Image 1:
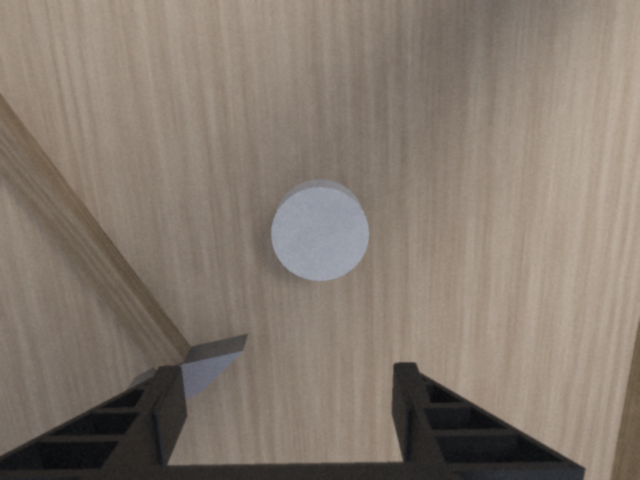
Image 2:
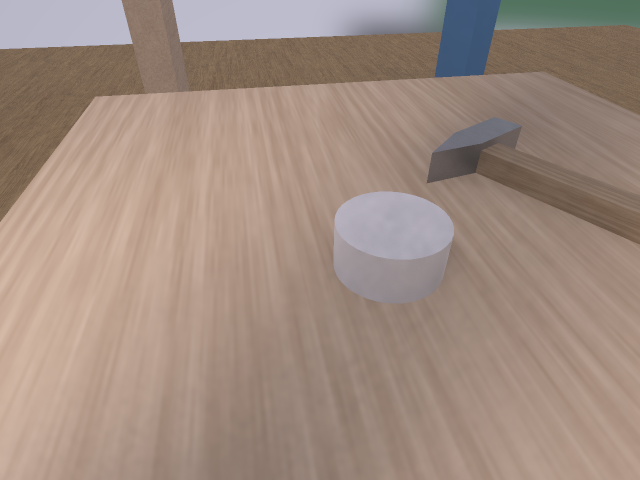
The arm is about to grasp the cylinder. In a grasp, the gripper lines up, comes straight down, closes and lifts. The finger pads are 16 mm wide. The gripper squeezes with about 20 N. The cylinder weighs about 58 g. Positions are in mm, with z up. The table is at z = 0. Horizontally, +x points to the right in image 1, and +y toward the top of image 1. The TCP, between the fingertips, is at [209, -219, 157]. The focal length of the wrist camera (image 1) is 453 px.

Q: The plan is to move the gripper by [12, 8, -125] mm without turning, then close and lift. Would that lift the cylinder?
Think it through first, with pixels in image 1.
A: Open fingertips: [266, 243] and [378, 242]
Their height above the table: 32 mm
Way in: clear.
Between the pads: nothing. They close 5 mm short of it.
Answer: No.

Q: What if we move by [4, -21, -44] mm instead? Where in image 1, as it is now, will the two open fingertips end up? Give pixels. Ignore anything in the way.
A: [228, 369] and [381, 366]

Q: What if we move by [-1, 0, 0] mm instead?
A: [180, 391] and [387, 388]

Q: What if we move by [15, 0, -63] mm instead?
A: [258, 302] and [402, 300]

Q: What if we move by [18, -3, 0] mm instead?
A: [244, 399] and [450, 396]
